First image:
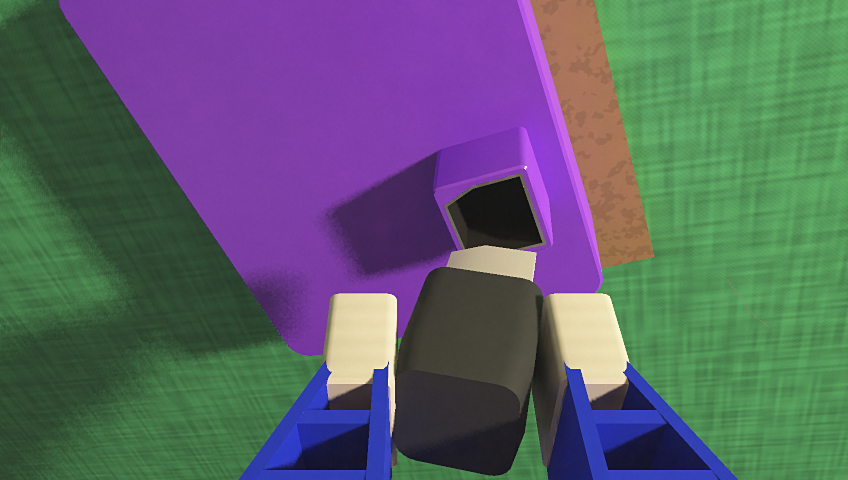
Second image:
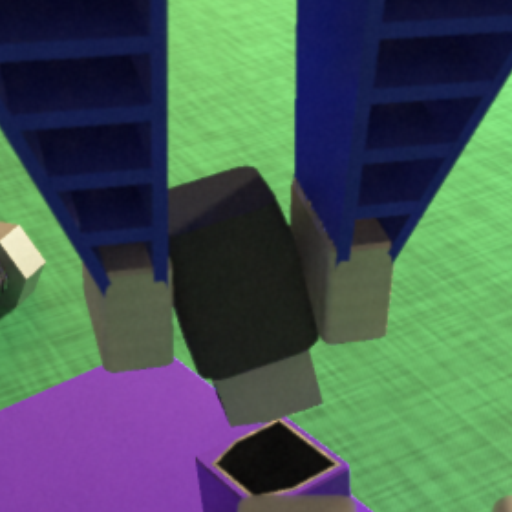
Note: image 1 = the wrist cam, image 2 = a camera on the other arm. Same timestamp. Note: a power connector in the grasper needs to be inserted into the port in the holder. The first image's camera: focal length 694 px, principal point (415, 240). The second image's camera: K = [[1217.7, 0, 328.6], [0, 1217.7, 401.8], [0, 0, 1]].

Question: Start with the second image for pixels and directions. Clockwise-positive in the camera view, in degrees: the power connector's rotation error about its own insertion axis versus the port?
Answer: 21°
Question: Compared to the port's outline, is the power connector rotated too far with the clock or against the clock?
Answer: with
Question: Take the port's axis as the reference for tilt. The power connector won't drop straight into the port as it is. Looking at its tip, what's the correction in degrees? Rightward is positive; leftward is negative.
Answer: -9°
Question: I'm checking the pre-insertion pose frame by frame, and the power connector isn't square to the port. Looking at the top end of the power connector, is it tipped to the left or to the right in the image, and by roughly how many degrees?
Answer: To the left, about 9°
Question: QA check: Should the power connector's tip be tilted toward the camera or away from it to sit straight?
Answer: The tip should be tilted 4° away from the camera.
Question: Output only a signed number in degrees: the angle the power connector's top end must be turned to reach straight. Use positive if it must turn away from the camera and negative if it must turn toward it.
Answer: -4
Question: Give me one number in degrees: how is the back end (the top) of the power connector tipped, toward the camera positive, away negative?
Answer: -4°
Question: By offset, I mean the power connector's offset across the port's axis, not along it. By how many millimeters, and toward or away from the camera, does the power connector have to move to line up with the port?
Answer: 2.4 mm away from the camera.
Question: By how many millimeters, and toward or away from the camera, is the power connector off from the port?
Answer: 2.4 mm toward the camera.
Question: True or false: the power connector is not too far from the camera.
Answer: True
